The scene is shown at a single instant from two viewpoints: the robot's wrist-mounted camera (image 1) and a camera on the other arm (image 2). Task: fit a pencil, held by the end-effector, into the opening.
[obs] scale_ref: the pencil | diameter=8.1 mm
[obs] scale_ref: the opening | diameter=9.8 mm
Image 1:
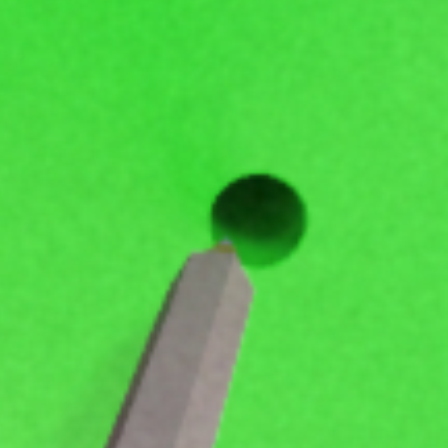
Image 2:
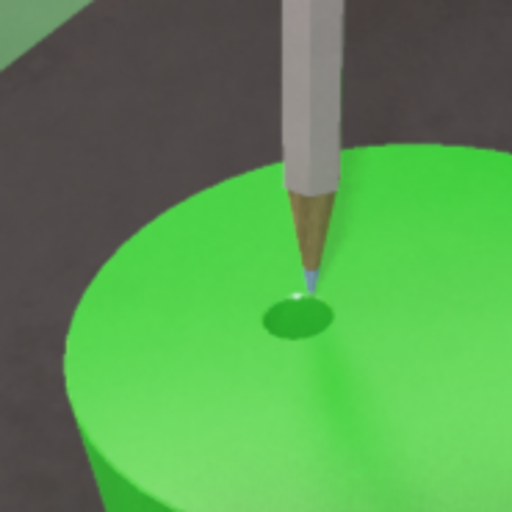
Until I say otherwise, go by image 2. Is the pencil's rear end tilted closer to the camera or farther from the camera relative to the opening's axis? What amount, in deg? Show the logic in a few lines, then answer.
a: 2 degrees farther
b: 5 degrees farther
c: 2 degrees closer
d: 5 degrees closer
If it were straight, the pencil would be seen about 54° from end-on
It's seen about 56° from end-on
Its rear end leans 56 - 54 = 2° farther from the camera, so its leading end points closer to the camera
Answer: a
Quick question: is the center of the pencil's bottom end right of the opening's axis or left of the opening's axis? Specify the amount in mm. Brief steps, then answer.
Leading end at (311, 292), opening at (298, 316)
Gap along the axis ≈ 1.7 mm
Pushed straight in, it lands at (312, 302)
Its miss has a component of 15.9 px right
Scale that way ≈ 7.18 px/mm
Offset = 15.9 / 7.18 = 2.2 mm
Answer: 2.2 mm right
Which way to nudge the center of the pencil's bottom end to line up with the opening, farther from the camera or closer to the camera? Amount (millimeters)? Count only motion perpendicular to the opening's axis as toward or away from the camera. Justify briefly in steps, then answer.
Image 2: leading end at (311, 292), opening at (298, 316)
Image 1: leading end at (226, 243), opening at (257, 221)
Let g be the gap along the axis, d the offset away from image 2's camera, and s the offset to the right in image 2
s ≈ 2.2 mm
In image 2 it looks 3.0 mm out along the axis: 0.8 g + 0.61 d - 0.01 s = 3.0
In image 1 it looks 1.5 mm out along the axis: 0.25 g + 0.81 d - 0.53 s = 1.5
Solving: g = 1.7 mm, d = 2.8 mm
Answer: 2.8 mm closer
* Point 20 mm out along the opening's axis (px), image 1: (267, 274)
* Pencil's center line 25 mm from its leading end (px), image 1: (204, 310)
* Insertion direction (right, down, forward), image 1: [0.10, -0.31, 0.95]
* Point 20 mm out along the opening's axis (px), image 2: (281, 191)
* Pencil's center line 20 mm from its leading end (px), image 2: (312, 162)
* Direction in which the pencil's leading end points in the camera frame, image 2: [0.00, 0.77, 0.64]
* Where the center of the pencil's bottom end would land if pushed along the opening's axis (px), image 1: (226, 238)
